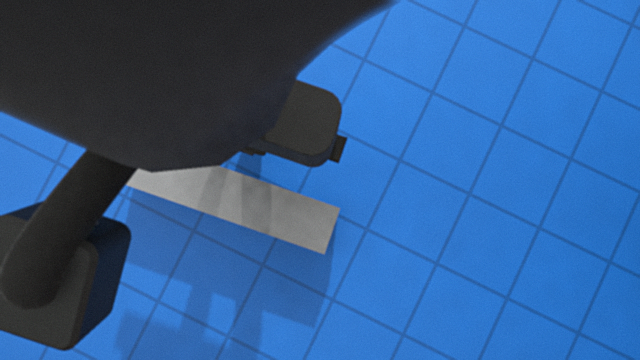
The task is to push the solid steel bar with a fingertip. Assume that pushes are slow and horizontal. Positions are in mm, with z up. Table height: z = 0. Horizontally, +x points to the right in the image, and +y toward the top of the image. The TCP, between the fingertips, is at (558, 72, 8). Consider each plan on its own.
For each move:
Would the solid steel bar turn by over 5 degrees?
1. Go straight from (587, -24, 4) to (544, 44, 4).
Yes.
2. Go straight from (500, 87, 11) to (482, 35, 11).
Yes.
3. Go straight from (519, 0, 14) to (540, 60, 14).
Yes.
